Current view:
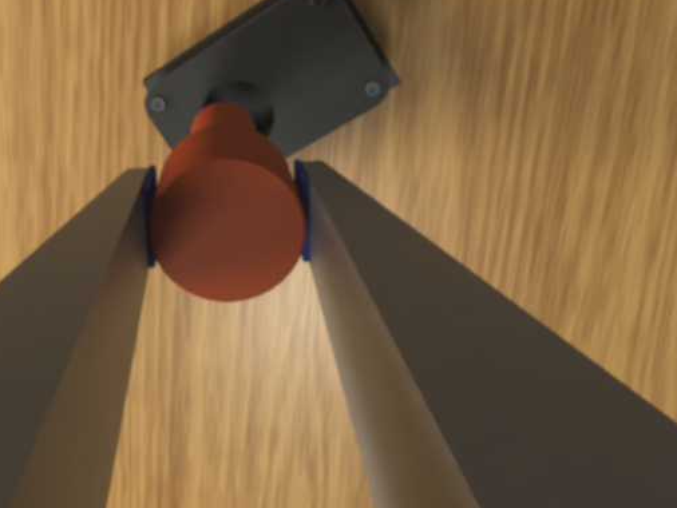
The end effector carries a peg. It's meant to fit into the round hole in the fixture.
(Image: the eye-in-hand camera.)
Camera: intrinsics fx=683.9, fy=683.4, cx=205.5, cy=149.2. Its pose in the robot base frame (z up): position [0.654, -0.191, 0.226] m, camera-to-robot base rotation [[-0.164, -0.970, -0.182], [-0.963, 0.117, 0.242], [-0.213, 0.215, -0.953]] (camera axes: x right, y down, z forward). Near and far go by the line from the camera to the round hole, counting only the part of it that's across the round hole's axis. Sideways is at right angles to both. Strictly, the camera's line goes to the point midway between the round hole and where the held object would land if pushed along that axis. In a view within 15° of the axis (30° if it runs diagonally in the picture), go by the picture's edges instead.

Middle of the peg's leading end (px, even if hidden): (223, 132)

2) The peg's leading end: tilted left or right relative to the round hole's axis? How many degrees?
Left, 8°
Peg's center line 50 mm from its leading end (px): (225, 190)
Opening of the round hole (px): (237, 116)
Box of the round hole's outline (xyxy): [201, 80, 274, 151]

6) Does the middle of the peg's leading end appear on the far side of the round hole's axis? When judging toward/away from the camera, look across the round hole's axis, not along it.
Yes

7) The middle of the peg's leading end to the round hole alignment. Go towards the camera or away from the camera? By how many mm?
Towards, 2.5 mm
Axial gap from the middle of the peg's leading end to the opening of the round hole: 13.3 mm

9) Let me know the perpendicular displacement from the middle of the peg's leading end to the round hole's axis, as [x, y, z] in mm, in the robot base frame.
[1.1, -2.7, 0.0]

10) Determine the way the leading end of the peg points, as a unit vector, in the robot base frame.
[0.09, 0.19, -0.98]
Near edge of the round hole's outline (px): (254, 85)
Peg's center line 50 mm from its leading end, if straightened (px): (190, 191)
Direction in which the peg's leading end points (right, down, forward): [0.01, -0.28, 0.96]

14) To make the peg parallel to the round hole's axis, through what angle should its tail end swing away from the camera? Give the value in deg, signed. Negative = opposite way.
5

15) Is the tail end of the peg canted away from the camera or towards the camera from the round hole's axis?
Towards
